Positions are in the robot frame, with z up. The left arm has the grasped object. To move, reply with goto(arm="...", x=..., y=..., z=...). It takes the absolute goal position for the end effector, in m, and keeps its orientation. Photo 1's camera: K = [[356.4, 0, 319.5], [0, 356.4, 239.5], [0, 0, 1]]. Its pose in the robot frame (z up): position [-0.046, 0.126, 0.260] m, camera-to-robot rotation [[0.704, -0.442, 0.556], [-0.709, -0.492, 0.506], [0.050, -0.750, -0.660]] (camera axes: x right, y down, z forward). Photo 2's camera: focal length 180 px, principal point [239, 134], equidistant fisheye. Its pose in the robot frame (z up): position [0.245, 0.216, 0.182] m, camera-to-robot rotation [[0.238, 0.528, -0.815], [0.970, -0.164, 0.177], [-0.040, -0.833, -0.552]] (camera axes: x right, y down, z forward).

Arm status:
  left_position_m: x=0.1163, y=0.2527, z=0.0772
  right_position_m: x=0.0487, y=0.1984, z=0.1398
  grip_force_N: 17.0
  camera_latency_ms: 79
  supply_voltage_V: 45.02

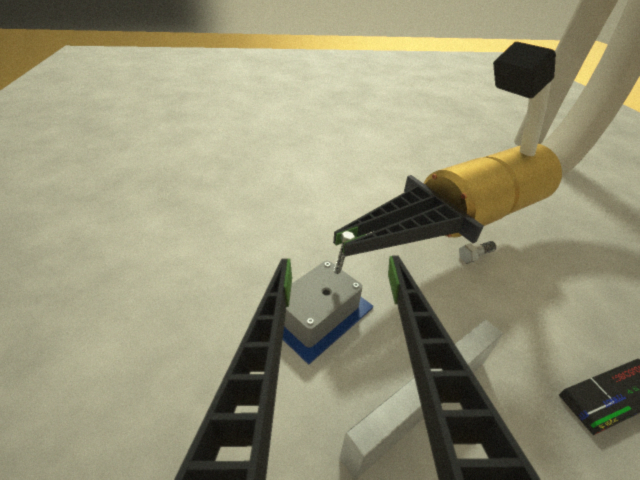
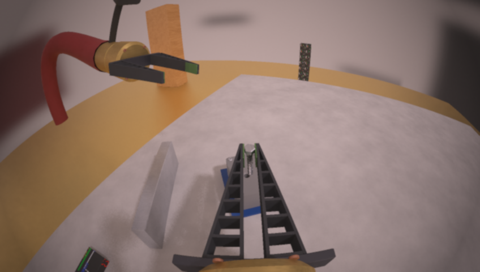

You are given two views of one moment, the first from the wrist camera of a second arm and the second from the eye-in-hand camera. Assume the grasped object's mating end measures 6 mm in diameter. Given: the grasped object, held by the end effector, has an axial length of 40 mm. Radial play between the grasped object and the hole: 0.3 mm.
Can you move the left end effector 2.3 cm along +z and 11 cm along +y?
goto(arm="left", x=0.1163, y=0.3627, z=0.1002)
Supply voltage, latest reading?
45.02 V
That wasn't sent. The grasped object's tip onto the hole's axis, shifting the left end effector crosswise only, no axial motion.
goto(arm="left", x=0.1043, y=0.2518, z=0.0772)
